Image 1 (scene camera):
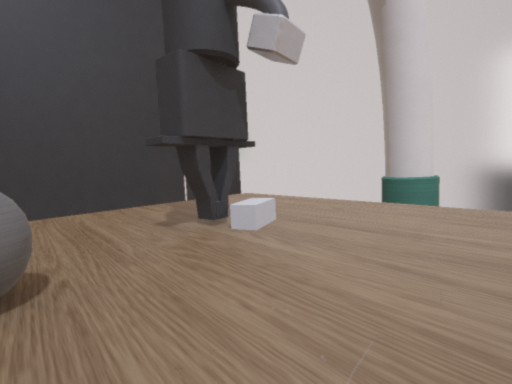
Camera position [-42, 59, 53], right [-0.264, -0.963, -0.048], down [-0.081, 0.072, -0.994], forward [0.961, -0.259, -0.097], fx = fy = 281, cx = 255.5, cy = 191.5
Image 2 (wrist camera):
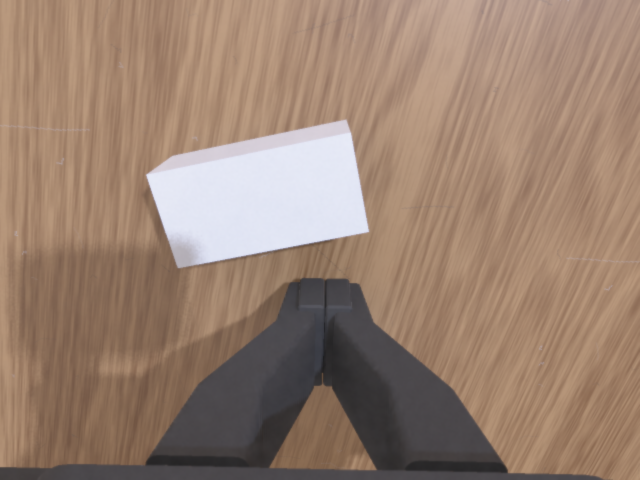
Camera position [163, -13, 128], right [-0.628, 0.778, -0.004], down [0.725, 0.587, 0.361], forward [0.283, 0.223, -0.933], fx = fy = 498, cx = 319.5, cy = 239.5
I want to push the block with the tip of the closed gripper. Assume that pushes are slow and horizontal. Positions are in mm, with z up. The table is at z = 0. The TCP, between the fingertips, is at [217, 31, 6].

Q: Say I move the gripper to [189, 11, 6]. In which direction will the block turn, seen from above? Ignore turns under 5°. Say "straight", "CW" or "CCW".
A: CCW

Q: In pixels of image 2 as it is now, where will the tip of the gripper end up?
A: [332, 195]

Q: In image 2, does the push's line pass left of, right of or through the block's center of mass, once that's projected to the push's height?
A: Right of it

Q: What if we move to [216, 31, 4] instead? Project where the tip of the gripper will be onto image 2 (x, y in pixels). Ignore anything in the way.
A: [326, 309]
